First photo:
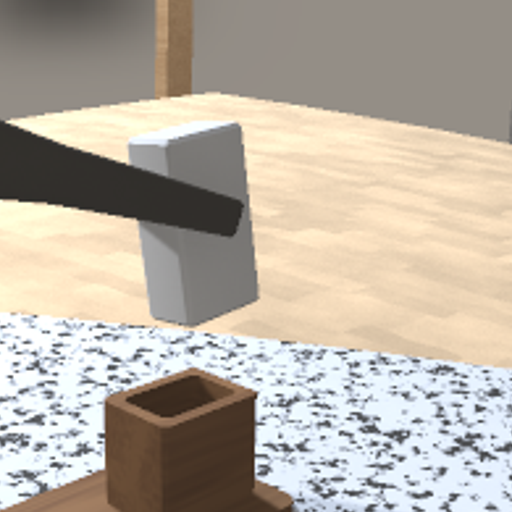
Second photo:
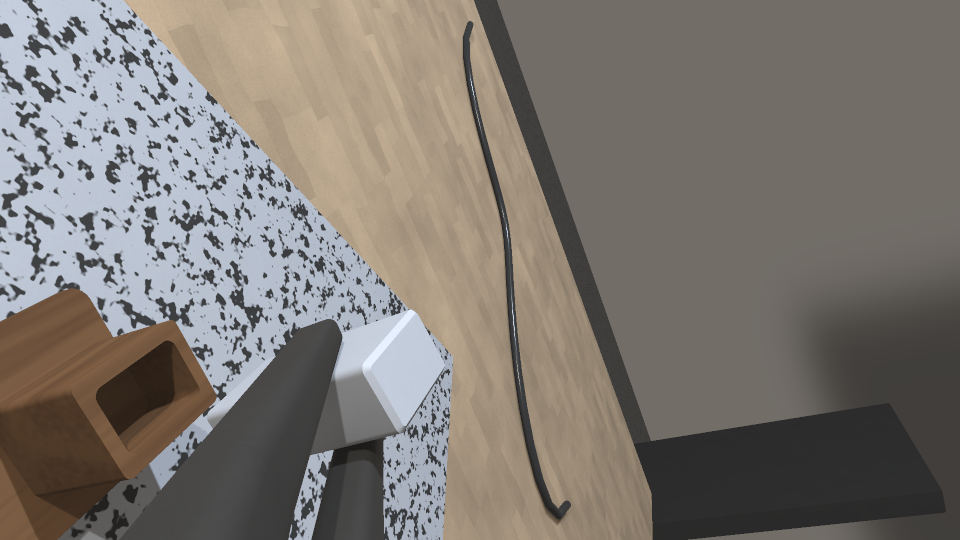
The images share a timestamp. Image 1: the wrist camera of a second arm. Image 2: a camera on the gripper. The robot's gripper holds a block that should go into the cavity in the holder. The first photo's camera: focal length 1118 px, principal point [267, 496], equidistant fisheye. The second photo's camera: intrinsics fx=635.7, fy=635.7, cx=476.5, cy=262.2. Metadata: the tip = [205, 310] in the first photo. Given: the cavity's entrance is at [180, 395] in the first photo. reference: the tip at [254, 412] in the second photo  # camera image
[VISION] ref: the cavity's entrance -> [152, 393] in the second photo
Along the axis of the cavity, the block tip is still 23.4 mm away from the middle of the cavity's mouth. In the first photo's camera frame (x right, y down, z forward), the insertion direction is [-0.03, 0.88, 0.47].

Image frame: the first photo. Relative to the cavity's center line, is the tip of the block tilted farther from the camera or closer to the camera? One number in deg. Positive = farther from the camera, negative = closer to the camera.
-1
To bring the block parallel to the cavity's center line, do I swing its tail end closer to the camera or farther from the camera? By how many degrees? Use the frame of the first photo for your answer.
Closer, 1°
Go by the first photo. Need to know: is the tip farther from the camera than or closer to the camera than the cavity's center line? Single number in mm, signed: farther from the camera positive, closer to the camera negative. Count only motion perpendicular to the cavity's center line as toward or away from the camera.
-7.3
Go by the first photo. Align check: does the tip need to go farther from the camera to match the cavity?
Yes
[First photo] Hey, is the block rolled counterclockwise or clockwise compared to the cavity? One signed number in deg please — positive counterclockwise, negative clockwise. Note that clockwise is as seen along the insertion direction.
0
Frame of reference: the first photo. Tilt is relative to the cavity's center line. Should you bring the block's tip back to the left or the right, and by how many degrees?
The left, 7°
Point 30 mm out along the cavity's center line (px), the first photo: [180, 271]
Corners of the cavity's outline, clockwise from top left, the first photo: [120, 399], [193, 373], [239, 392], [166, 419]
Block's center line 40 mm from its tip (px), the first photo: [184, 129]
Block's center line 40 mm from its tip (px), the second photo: [410, 366]
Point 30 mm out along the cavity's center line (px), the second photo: [262, 365]
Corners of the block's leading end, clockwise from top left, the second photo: [206, 417], [267, 363], [296, 408], [240, 467]
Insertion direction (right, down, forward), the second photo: [-0.90, 0.26, 0.34]
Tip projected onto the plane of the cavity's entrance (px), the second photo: [170, 431]
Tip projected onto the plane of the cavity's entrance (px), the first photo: [204, 408]
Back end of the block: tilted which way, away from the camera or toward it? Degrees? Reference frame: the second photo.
Toward the camera, 7°
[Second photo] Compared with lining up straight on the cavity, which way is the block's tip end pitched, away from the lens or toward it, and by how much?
Away from the lens, 7°
